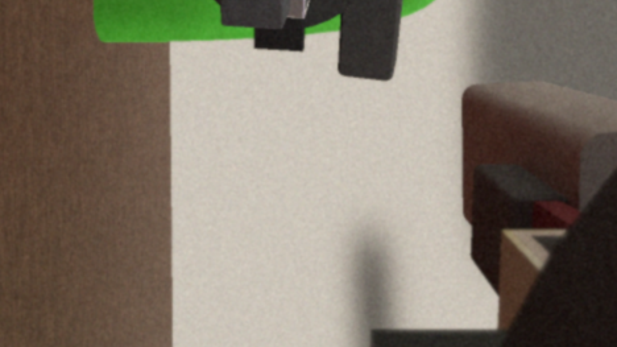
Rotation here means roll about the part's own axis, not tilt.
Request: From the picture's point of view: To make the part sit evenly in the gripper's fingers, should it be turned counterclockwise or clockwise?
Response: clockwise
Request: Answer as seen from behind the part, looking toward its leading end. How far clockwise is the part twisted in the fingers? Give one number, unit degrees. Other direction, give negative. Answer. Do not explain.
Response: -3
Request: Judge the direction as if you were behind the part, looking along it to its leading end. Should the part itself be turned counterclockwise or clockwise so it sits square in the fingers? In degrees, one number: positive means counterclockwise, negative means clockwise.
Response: -3
